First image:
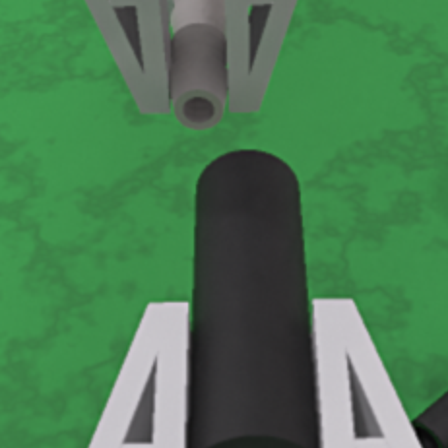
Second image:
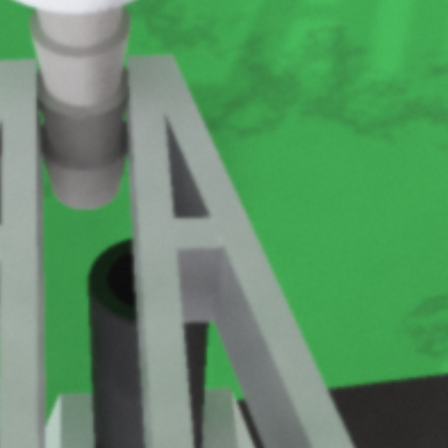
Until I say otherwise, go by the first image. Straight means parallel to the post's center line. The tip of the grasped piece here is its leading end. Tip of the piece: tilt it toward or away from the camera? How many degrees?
Toward, 6°
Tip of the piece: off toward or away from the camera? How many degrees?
Away, 6°
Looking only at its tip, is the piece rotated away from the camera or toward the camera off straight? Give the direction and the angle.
Away from the camera, 6°
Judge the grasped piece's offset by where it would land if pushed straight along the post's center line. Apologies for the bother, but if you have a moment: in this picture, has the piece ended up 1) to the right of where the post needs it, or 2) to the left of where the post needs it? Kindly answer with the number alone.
1
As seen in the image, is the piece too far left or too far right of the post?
Too far right
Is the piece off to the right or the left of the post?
It's off to the right.
